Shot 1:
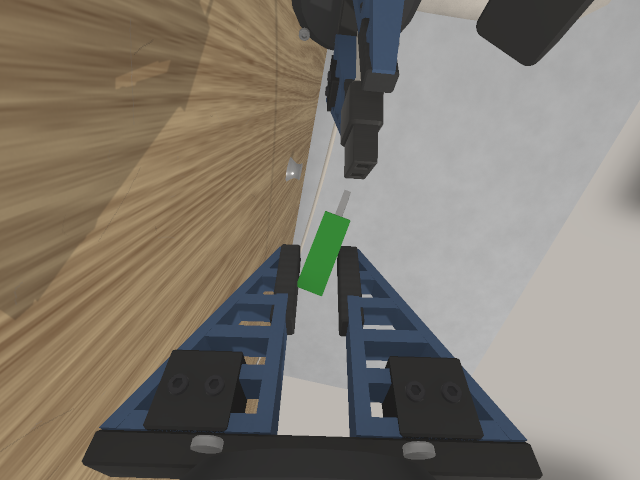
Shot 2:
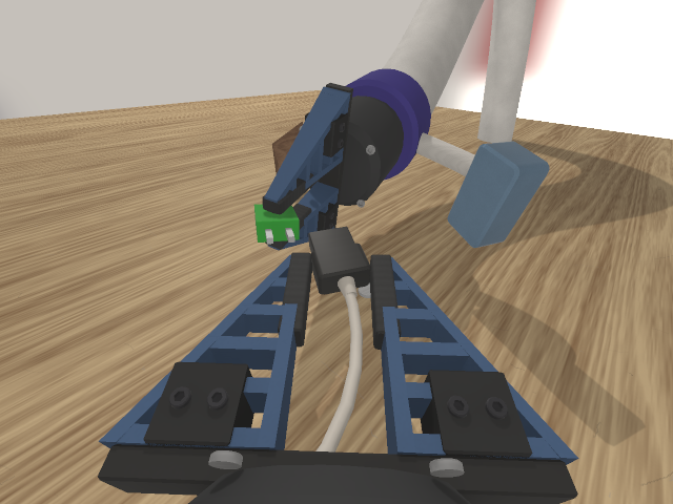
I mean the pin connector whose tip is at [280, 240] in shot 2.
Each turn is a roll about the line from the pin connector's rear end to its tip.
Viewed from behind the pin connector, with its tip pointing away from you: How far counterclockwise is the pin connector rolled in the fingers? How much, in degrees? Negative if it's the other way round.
1
